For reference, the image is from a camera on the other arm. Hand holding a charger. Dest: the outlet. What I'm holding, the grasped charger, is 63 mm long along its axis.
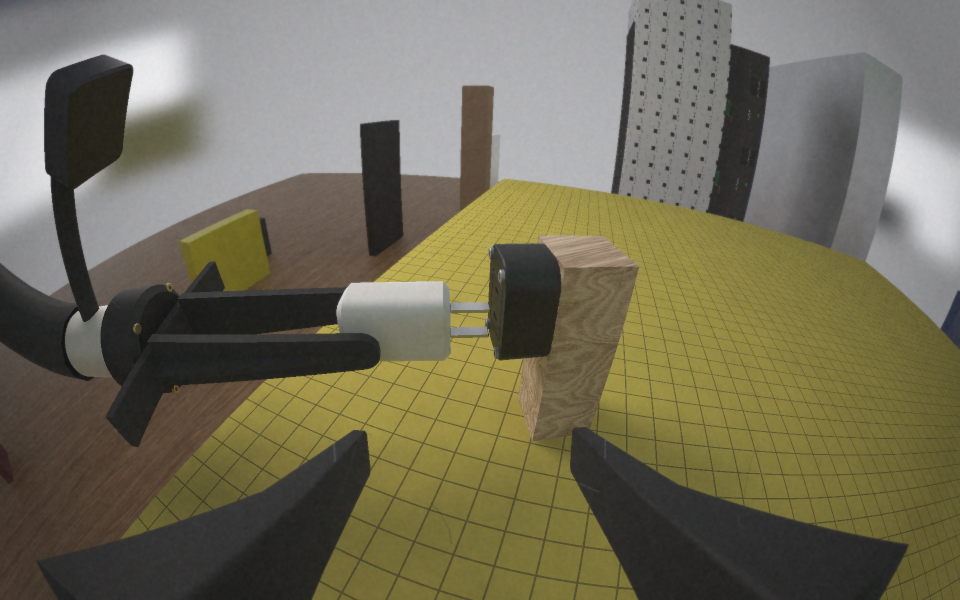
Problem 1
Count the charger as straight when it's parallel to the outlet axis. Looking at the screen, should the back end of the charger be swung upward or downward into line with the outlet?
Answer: downward
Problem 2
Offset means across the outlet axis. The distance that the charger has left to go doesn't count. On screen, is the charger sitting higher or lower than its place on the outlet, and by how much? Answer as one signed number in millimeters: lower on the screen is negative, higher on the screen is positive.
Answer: -6.7 mm
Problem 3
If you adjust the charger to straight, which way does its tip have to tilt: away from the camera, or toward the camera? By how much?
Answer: Away from the camera, 3 degrees
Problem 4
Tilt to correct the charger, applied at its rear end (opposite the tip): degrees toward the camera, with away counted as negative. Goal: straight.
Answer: 3°
